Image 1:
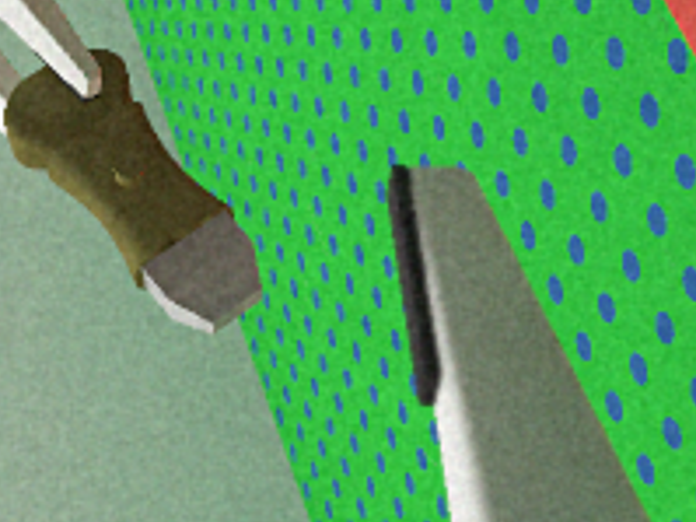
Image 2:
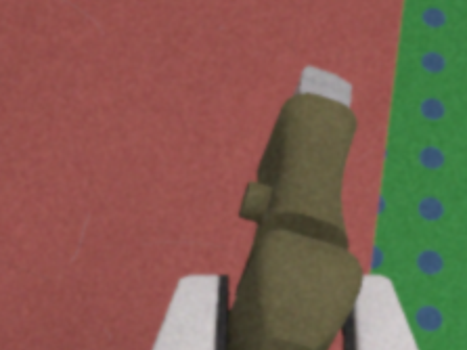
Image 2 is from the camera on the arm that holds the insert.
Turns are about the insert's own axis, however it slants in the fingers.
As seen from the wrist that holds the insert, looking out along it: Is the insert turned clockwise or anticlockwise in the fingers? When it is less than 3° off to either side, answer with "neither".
clockwise
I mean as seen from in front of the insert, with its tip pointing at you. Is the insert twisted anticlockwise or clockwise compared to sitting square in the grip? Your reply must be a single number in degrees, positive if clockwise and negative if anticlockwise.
-18
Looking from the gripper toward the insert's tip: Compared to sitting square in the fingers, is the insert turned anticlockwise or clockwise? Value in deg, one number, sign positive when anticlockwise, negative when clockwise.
-18
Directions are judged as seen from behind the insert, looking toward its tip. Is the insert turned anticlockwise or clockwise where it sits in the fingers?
clockwise
